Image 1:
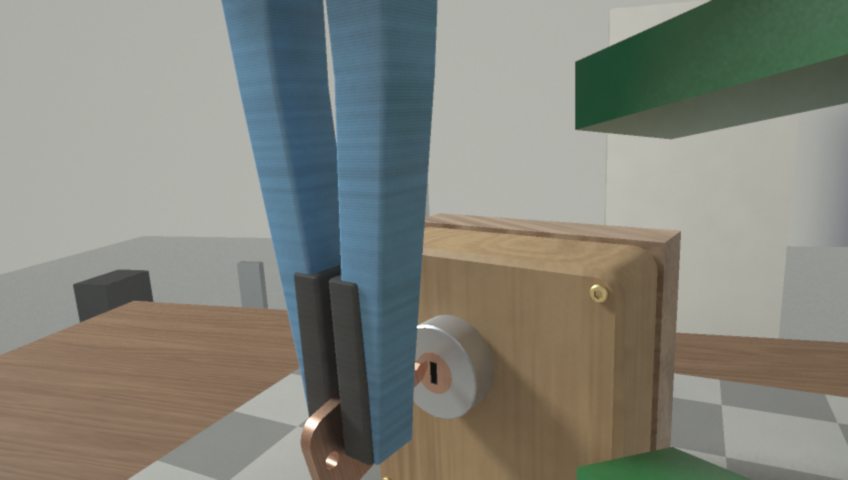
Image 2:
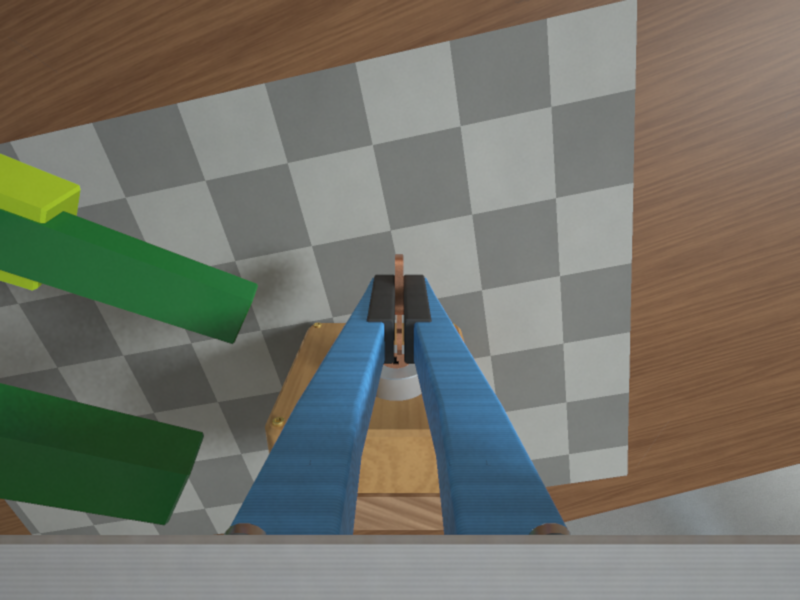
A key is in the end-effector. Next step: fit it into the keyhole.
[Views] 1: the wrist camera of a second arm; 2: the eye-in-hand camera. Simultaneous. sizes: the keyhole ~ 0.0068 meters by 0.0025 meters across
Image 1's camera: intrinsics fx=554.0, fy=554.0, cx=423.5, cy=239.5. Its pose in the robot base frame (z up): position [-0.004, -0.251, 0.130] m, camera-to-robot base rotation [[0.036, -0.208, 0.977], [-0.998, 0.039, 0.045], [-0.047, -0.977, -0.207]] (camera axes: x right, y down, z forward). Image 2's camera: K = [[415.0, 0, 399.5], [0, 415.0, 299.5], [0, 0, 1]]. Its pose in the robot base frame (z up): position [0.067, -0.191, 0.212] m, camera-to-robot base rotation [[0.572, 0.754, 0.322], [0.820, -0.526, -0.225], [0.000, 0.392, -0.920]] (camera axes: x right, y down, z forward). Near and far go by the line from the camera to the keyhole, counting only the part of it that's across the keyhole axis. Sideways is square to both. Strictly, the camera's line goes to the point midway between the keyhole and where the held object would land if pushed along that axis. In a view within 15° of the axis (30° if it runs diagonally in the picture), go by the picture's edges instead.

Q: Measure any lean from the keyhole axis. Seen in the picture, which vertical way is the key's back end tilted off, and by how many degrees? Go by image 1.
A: Down, 10°
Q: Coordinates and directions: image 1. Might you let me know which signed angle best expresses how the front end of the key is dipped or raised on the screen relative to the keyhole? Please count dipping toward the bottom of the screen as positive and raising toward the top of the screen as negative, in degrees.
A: -10°
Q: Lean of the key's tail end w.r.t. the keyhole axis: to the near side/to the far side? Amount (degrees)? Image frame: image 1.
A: 8° to the far side
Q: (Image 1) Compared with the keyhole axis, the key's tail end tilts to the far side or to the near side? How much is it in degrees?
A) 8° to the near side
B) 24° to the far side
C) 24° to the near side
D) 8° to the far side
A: D
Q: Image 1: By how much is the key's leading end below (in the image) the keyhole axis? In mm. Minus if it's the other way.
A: -3.9
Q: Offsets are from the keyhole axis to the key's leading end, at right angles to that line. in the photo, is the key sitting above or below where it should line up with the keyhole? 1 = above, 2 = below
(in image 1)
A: 1
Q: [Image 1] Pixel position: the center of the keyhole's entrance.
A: (433, 373)
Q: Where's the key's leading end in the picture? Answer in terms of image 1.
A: (424, 362)
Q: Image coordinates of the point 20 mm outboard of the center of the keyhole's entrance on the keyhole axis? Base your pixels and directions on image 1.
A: (387, 402)
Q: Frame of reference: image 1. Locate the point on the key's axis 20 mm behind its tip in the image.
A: (379, 406)
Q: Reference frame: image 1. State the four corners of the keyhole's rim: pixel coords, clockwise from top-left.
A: (429, 361), (436, 362), (437, 385), (430, 383)
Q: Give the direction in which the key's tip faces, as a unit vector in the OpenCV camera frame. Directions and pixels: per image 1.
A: [0.57, -0.41, 0.71]
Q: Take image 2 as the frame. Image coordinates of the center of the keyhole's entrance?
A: (396, 360)
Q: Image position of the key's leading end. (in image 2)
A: (399, 360)
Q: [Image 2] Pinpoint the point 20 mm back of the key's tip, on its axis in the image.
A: (399, 313)
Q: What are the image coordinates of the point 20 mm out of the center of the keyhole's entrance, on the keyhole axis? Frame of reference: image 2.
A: (395, 318)
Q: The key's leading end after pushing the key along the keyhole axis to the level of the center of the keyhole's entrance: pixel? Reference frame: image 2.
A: (399, 365)
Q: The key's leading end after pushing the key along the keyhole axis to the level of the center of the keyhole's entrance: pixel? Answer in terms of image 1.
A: (429, 359)
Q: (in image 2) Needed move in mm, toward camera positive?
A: -3.8 mm
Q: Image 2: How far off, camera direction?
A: 3.8 mm too close to the camera.
